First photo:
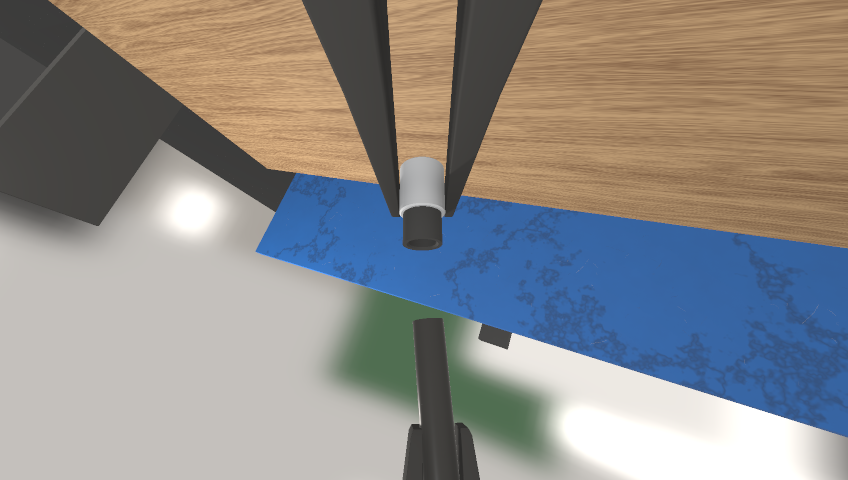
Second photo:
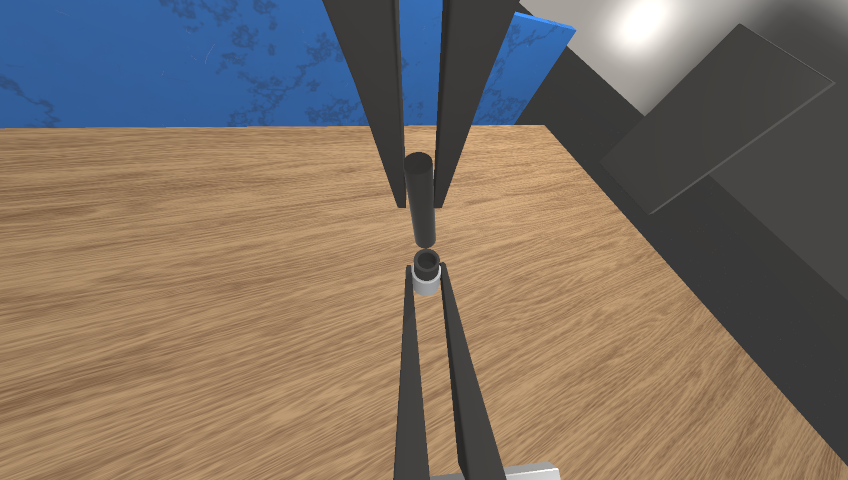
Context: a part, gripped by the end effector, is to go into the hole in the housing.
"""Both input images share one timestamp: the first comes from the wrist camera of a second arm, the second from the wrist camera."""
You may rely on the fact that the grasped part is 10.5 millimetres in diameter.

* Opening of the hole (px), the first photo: [422, 244]
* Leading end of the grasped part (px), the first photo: [428, 320]
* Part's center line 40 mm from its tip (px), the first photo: [439, 459]
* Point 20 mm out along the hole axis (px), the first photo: [423, 297]
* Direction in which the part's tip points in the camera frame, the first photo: [-0.08, -0.92, 0.38]
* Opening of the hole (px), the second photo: [426, 259]
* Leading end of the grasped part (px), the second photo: [425, 239]
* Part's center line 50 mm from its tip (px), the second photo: [418, 171]
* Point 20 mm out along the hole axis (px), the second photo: [427, 242]
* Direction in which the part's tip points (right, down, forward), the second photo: [0.06, 0.50, 0.86]
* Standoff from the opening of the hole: 28.5 mm
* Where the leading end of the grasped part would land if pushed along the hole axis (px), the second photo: [424, 265]
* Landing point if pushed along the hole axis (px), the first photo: [426, 241]
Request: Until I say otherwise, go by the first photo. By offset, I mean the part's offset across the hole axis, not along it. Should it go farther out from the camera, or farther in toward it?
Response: Farther out from the camera, 3.2 mm.
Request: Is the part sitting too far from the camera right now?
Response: No
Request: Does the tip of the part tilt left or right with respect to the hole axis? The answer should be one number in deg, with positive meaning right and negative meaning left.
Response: -4
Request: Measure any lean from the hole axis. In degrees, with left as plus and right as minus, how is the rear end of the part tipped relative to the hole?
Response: -4°
